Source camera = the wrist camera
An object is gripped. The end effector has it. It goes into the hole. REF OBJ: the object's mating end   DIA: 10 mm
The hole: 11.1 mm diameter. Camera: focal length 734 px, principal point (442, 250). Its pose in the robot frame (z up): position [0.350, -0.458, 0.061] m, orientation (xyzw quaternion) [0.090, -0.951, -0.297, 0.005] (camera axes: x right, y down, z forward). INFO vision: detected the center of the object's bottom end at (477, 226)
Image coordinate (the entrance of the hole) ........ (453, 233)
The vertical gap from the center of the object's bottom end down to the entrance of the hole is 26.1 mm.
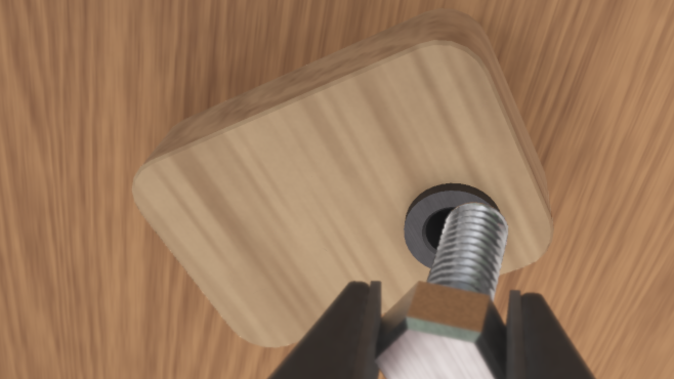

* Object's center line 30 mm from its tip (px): (436, 371)
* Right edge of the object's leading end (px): (508, 230)
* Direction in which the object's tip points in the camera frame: [0.21, -0.62, 0.76]
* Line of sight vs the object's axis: 38°
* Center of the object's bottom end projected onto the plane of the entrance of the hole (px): (478, 150)
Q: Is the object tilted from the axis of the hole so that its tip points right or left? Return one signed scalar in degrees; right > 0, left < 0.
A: +9
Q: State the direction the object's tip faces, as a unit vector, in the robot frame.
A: [-0.15, -0.11, -0.98]
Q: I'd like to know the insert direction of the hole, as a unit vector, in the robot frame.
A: [0.00, 0.00, -1.00]
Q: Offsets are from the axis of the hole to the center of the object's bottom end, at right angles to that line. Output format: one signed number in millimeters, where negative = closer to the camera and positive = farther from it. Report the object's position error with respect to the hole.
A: -18
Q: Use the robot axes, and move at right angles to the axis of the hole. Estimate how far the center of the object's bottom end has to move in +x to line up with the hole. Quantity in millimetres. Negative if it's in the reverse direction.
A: +1
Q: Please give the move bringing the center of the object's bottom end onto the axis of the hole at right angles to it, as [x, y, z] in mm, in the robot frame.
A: [1.2, 18.9, 0.0]
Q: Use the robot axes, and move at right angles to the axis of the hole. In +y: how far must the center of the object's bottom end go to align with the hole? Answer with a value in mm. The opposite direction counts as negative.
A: +19
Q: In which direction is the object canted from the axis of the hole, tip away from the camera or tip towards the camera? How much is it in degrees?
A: Towards, 5°
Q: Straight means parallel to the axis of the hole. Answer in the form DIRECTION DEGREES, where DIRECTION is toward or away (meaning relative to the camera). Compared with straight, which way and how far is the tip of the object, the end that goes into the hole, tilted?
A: toward 5
